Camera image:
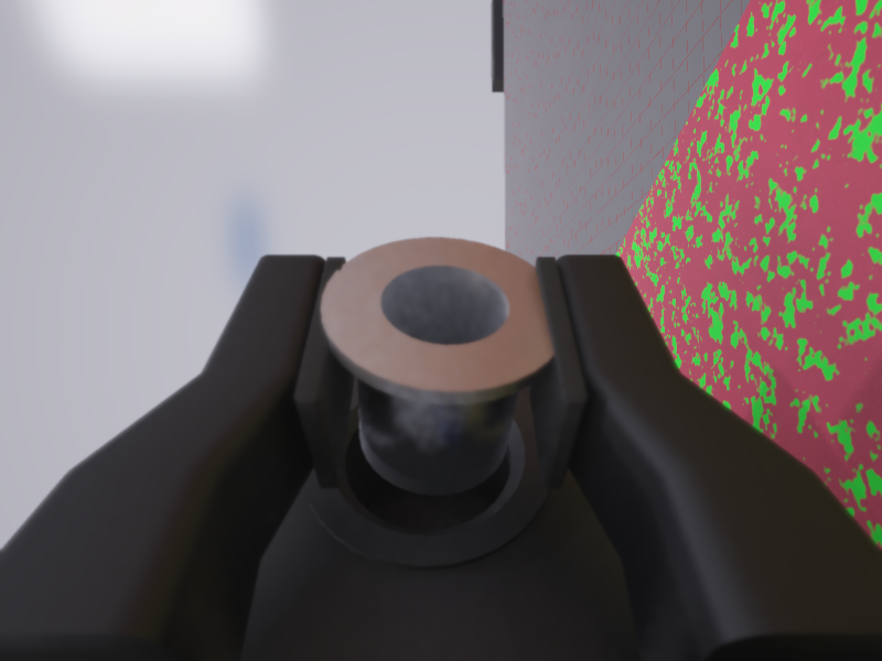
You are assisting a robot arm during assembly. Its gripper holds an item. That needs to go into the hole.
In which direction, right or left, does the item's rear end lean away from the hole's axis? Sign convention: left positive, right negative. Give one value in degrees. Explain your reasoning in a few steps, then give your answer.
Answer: Leading end at (434, 431)
20 mm back along its center line: (442, 329)
If it were straight, that would be at (433, 327)
The difference has a component of 9.7 px right
At about 7.97 px/mm, that's 9.7 / 7.97 = 1.2 mm
Its rear end leans asin(1.2 / 20) = 3° that way, so its leading end points left
Final answer: -3
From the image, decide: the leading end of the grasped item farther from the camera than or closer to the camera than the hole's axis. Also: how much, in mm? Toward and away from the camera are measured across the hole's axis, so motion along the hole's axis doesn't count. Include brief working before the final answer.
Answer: Leading end at (434, 431), hole at (428, 447)
Gap along the axis ≈ 4.2 mm
Pushed straight in, it lands at (434, 449)
Its miss has a component of 2.0 px closer to the camera
Scale that way ≈ 5.22 px/mm
Offset = 2.0 / 5.22 = 0.4 mm
Final answer: closer, 0.4 mm
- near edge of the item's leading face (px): (435, 495)
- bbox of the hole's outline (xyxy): [343, 387, 511, 521]
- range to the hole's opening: 9.0 cm
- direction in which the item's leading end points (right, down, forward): [-0.06, 0.76, 0.65]
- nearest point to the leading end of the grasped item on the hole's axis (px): (427, 429)
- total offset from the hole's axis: 1.0 mm
